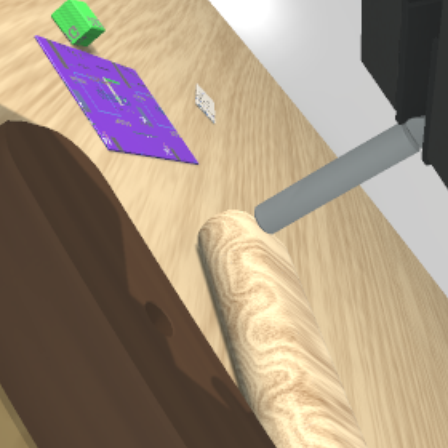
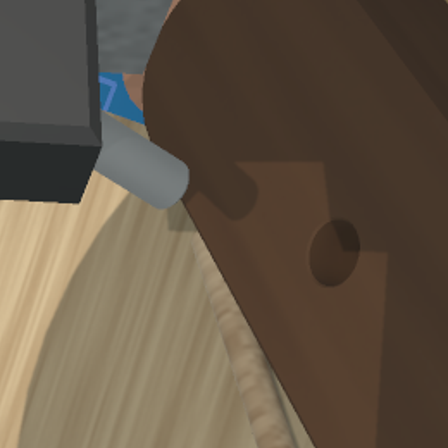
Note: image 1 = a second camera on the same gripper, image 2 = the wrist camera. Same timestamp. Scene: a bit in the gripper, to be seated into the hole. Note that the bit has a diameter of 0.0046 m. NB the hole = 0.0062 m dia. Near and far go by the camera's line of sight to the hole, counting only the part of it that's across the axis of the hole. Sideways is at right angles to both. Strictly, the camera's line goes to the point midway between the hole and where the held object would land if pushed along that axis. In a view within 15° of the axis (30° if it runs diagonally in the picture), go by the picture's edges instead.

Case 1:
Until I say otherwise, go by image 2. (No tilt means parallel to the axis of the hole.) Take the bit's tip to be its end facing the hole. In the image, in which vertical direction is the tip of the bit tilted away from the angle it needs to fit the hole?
Down
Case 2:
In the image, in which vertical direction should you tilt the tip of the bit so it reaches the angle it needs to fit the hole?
Up
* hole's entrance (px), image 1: [160, 318]
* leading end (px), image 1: [262, 221]
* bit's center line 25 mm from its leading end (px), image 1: [416, 133]
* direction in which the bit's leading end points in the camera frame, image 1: [-0.82, 0.40, 0.40]
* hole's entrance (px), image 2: [332, 252]
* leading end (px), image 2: [173, 187]
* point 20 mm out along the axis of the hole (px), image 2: [165, 196]
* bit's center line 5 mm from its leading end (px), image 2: [130, 160]
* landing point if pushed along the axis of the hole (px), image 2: [355, 249]
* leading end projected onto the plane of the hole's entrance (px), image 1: [147, 309]
